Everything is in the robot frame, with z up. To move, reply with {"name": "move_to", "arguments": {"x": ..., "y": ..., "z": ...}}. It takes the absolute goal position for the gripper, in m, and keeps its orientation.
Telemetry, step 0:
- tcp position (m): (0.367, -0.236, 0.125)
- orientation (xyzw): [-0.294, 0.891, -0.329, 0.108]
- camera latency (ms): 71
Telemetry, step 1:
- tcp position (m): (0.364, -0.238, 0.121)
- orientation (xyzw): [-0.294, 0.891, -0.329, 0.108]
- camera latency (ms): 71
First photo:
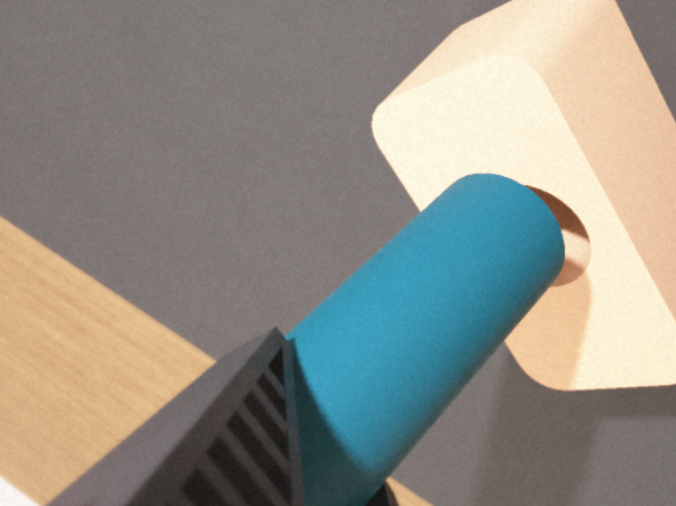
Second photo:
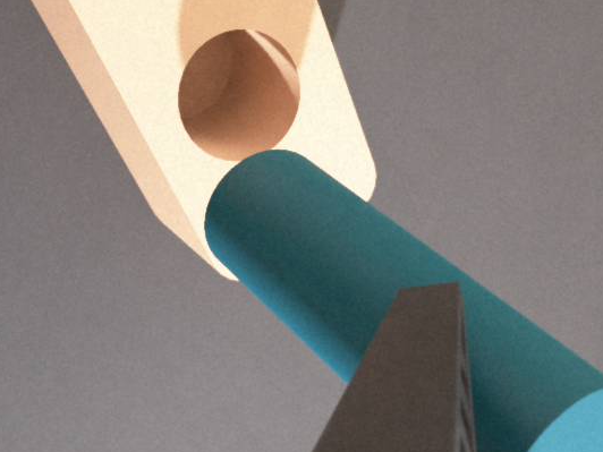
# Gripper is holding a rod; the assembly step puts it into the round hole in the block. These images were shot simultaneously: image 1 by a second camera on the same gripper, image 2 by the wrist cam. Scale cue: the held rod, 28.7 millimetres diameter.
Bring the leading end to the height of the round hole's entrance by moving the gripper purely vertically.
{"name": "move_to", "arguments": {"x": 0.364, "y": -0.238, "z": 0.098}}
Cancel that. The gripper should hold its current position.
{"name": "move_to", "arguments": {"x": 0.364, "y": -0.238, "z": 0.121}}
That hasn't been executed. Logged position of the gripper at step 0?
(0.367, -0.236, 0.125)
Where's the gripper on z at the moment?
0.121 m
